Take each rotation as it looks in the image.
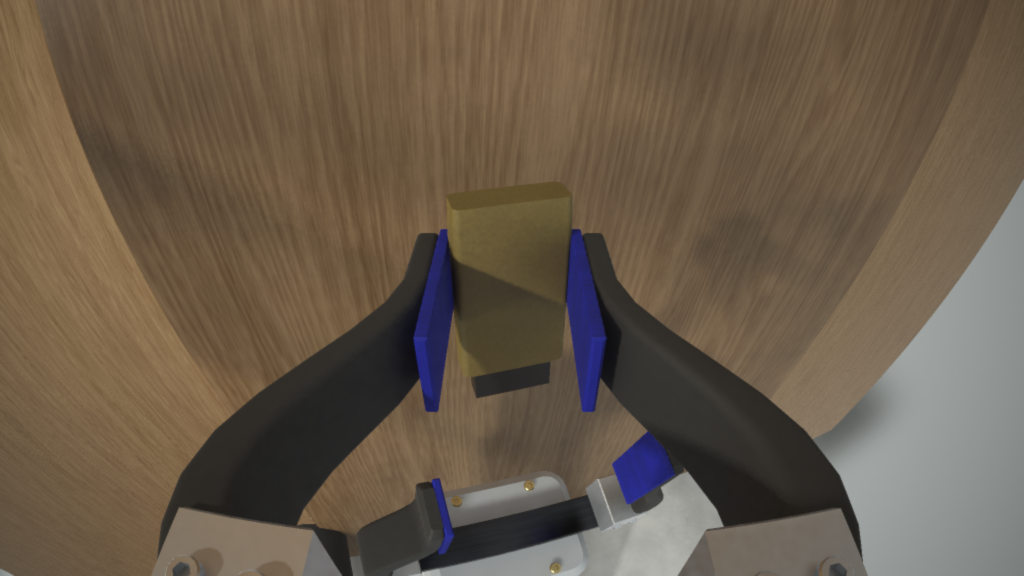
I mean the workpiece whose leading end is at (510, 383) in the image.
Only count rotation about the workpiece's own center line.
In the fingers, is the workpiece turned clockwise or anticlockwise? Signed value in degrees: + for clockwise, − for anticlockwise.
-16
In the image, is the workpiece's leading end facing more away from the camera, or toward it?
away
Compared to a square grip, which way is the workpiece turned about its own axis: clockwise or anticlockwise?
anticlockwise
